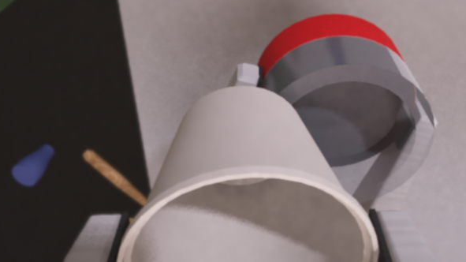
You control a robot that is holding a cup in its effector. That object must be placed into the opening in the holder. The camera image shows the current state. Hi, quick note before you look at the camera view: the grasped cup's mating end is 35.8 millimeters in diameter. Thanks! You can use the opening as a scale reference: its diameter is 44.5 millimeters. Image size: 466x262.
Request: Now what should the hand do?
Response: Tilt the cup's back end 3 deg to the left, pivoting on its leading end. Shift the cup 30.8 mm to the right and 14.1 mm further from the camera. Then push it straight in.
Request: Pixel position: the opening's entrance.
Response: [345, 141]
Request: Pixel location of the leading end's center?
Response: [240, 138]
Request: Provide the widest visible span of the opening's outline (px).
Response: 142
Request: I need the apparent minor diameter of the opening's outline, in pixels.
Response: 110
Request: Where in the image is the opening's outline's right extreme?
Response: [415, 132]
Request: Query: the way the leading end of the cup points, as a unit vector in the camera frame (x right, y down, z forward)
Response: [-0.08, -0.47, 0.88]
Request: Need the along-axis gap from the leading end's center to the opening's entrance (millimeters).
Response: 9.6
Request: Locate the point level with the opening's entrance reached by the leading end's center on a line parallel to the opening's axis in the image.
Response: [241, 118]
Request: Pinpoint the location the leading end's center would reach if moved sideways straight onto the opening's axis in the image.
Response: [350, 162]
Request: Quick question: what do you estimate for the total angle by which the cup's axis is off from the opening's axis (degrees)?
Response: 3
